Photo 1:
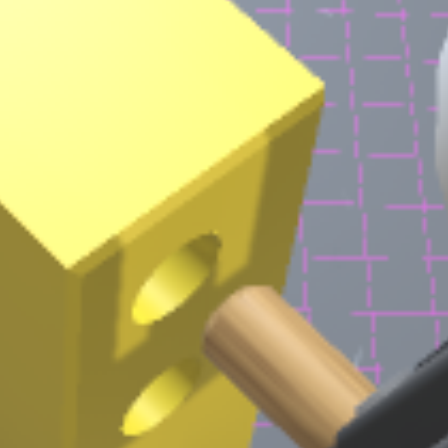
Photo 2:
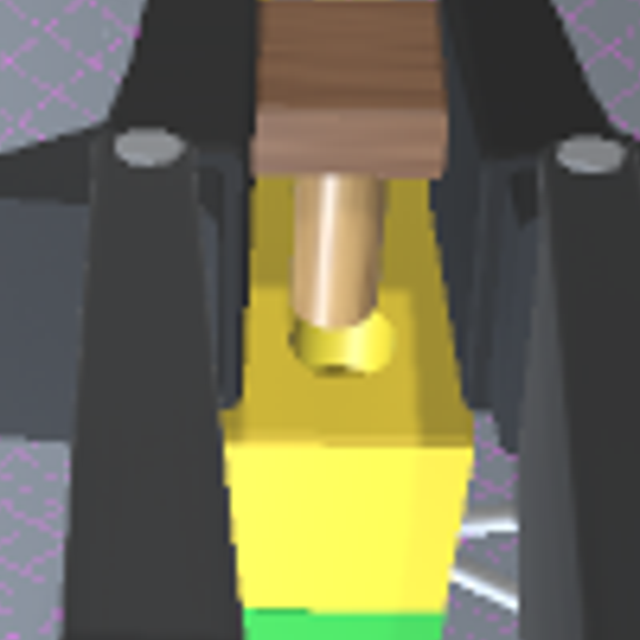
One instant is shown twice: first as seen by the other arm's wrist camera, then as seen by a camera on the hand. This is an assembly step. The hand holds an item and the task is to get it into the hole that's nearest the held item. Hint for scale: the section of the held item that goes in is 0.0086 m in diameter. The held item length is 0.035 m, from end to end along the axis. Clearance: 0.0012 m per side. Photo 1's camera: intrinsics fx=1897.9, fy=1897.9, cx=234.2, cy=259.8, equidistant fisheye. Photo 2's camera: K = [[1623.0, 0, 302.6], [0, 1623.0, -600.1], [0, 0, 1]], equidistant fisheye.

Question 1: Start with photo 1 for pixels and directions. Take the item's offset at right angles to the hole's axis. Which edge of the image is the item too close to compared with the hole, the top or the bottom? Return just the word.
top
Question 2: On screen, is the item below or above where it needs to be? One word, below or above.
above
